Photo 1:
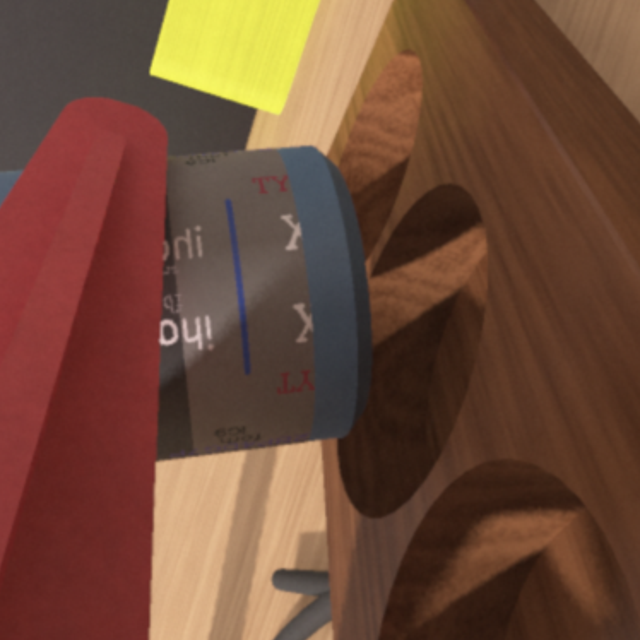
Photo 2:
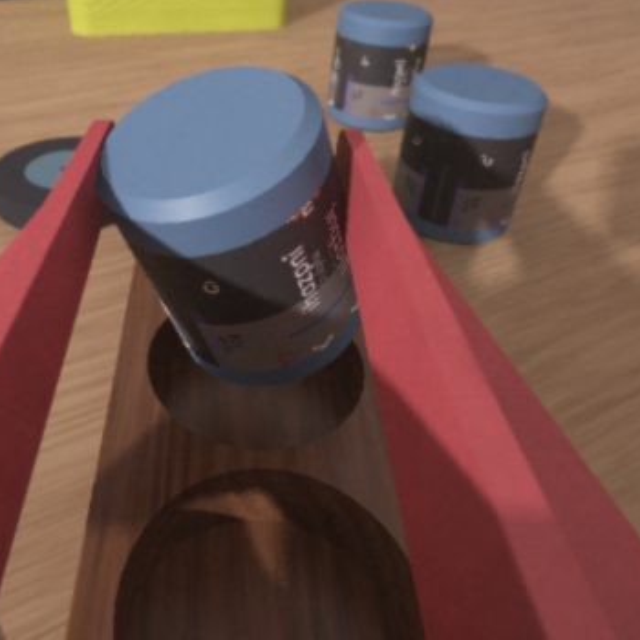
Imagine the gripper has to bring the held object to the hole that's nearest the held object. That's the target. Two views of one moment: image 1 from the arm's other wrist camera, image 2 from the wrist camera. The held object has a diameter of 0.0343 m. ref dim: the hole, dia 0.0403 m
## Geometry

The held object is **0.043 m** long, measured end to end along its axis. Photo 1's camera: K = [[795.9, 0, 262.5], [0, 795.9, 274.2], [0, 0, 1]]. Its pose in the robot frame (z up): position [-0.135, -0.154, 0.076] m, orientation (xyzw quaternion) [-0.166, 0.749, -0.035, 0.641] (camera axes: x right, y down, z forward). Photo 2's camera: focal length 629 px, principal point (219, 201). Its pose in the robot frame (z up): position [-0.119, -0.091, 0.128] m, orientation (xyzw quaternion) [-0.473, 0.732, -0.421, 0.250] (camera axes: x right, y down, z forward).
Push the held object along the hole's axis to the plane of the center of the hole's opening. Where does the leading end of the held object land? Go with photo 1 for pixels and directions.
(406, 308)
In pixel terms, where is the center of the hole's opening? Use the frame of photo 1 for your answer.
(399, 346)
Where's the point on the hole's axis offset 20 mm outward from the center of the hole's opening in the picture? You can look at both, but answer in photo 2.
(262, 272)
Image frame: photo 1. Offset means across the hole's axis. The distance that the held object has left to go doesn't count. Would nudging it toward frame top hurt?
Yes
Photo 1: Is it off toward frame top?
Yes
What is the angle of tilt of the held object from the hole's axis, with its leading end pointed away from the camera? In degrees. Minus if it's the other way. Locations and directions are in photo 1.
-4
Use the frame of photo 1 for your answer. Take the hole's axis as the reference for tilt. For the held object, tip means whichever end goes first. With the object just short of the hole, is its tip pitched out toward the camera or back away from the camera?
Out toward the camera
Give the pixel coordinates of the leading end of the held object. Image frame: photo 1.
(338, 289)
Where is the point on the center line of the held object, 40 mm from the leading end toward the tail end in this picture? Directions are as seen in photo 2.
(205, 140)
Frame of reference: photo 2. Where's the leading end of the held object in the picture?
(274, 309)
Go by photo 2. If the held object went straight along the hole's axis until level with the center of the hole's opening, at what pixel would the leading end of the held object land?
(270, 344)
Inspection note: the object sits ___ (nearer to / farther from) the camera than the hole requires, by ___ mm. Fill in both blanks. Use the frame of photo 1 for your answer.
Farther from, 1 mm
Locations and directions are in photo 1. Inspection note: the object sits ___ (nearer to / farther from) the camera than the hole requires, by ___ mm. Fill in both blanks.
Farther from, 1 mm
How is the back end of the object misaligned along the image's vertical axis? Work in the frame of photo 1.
Tilted down
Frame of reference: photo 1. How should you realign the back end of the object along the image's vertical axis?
Tilt it up
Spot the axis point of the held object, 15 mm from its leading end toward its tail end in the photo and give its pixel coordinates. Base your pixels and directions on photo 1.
(212, 302)
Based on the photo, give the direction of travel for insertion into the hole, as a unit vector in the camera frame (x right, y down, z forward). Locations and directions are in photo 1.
[0.95, 0.26, 0.18]
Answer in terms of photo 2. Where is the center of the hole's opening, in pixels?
(255, 357)
